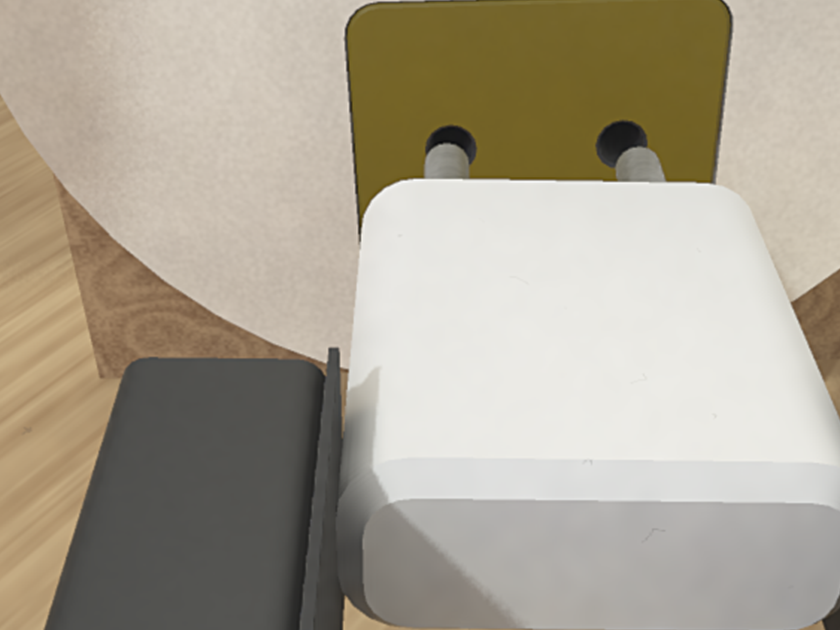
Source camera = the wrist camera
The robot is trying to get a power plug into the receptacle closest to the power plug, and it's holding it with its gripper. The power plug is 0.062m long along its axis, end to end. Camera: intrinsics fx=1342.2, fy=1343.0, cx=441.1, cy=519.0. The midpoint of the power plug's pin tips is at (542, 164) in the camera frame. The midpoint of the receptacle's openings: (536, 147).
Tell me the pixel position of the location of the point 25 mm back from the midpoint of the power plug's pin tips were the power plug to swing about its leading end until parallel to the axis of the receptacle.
(561, 293)
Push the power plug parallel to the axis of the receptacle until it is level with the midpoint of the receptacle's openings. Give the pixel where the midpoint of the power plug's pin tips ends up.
(532, 99)
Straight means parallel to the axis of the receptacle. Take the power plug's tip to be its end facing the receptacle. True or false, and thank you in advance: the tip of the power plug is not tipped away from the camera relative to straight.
False
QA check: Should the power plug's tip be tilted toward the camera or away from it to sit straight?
The tip should be tilted 2° toward the camera.
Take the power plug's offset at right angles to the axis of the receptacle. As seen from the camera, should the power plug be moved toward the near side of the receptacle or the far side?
far
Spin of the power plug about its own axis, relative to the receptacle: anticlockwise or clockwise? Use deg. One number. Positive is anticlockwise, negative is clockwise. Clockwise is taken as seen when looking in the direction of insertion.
-3
